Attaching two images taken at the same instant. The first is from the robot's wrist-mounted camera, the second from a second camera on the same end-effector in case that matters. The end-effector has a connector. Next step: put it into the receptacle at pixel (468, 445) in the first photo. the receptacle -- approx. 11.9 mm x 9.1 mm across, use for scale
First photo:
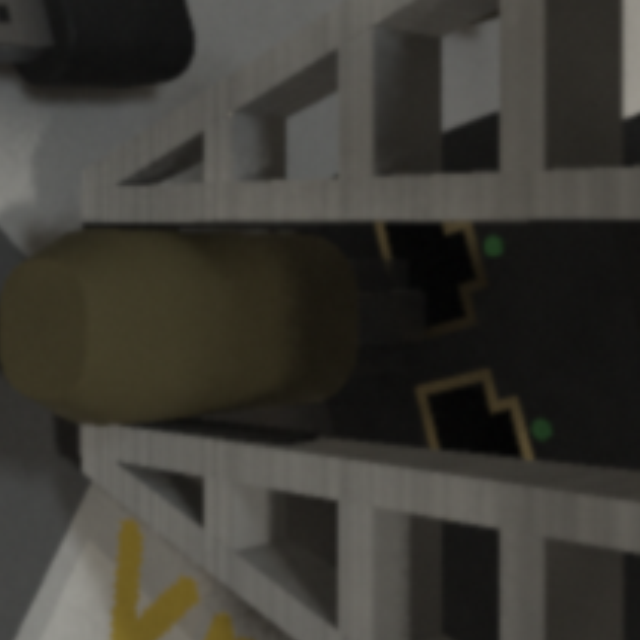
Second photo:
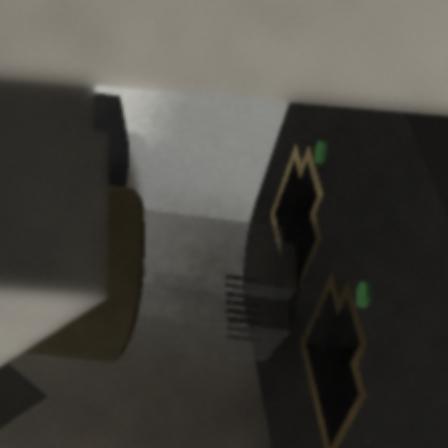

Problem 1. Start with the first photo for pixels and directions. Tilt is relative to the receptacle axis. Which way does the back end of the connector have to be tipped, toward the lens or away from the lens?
Away from the lens

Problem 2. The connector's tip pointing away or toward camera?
away

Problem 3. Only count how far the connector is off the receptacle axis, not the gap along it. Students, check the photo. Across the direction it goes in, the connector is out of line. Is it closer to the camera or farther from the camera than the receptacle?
Farther

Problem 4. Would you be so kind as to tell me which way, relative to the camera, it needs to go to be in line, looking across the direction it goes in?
Toward the camera

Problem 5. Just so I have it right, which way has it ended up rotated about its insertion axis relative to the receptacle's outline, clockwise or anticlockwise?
Clockwise

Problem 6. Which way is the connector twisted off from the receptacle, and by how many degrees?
Clockwise, 16°

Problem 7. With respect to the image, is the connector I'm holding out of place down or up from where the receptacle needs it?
up

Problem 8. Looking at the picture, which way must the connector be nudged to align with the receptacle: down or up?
Down
